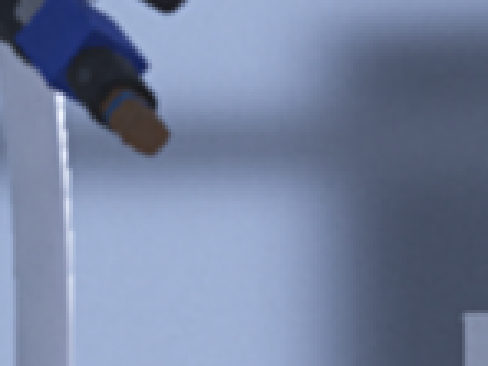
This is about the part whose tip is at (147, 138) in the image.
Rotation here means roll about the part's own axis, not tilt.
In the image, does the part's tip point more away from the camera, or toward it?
Toward
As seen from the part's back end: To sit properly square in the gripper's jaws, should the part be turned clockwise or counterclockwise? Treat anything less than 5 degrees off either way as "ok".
Clockwise
